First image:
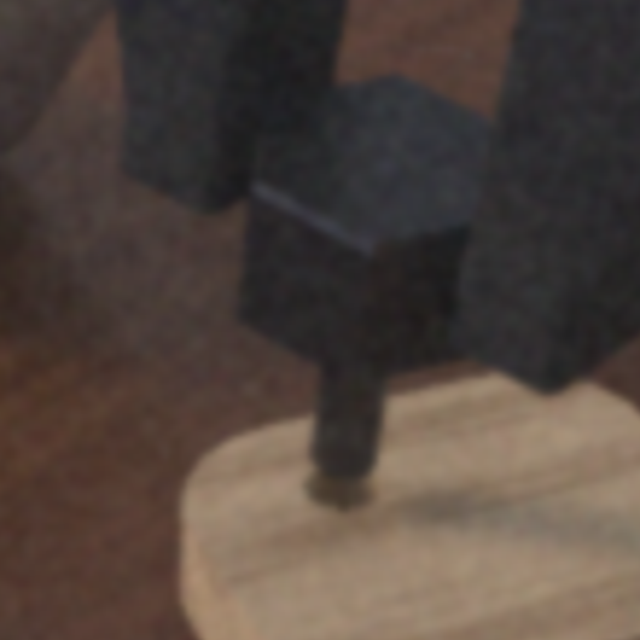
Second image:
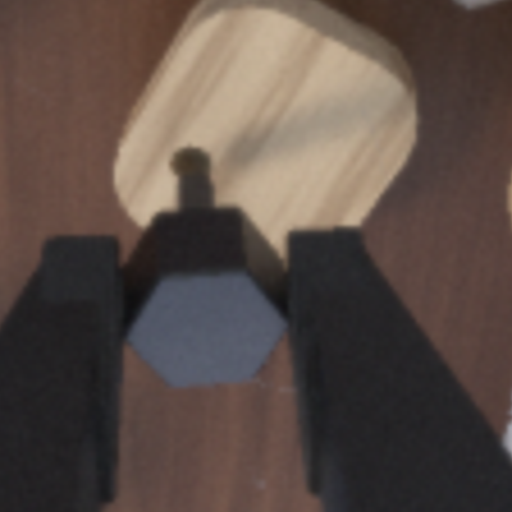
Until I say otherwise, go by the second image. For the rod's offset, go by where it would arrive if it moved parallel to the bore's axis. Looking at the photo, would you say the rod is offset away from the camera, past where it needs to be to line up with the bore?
Yes
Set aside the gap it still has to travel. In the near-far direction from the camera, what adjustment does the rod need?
Move it nearer the camera.
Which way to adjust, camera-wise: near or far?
Near.
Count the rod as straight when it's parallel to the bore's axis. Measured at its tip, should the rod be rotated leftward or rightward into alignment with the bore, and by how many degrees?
Rightward, 9°
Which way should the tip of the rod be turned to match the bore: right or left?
Right
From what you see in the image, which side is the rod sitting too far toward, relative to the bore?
The right
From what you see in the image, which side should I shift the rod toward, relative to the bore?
The left
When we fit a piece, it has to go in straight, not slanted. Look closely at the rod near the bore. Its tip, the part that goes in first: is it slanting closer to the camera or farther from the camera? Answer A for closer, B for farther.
A
